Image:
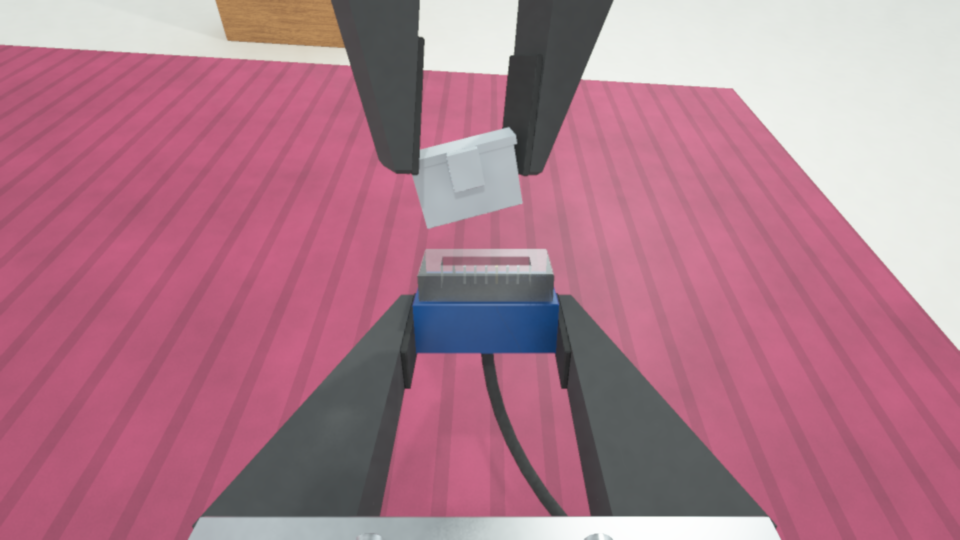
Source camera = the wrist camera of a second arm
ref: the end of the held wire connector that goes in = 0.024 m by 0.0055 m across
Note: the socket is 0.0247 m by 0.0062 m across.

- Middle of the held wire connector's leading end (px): [473, 211]
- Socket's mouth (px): [486, 260]
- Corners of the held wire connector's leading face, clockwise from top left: [425, 219], [516, 195], [522, 204], [427, 229]
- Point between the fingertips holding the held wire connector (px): [462, 170]
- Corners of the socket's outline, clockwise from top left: [442, 256], [529, 256], [531, 265], [440, 265]
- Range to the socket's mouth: 13.4 cm
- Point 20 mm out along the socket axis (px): [485, 191]
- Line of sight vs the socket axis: 66 degrees
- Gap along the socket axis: 17 mm
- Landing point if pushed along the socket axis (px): [474, 273]

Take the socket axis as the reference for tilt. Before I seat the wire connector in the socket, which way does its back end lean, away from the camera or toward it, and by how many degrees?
Toward the camera, by 10 degrees.

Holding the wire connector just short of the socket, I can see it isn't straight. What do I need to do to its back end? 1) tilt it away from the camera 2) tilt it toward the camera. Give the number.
1

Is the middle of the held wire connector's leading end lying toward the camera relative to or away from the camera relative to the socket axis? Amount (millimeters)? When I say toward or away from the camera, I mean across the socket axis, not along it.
Toward, 8 mm

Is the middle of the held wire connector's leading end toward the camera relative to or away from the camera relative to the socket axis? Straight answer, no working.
Toward

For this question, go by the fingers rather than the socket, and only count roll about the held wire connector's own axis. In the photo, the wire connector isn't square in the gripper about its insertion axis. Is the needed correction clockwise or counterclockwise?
Counterclockwise

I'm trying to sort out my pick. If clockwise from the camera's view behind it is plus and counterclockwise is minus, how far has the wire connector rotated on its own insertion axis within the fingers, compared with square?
14°

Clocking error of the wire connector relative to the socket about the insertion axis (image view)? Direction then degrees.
CCW 12 deg

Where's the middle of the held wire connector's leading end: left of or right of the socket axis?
Left
